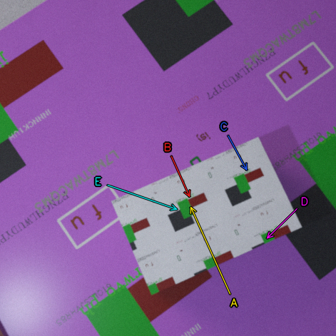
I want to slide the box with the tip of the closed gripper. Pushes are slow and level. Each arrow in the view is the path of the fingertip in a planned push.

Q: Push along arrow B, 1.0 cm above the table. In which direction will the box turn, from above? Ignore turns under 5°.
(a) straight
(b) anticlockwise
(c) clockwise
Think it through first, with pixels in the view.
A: The push goes from (171, 156) to (189, 196).
In the view, it goes mostly down.
The center of mass is at (202, 216).
The push's line passes through the center of mass.
Pushing down, through the center of mass, slides it with almost no turn.
Answer: a
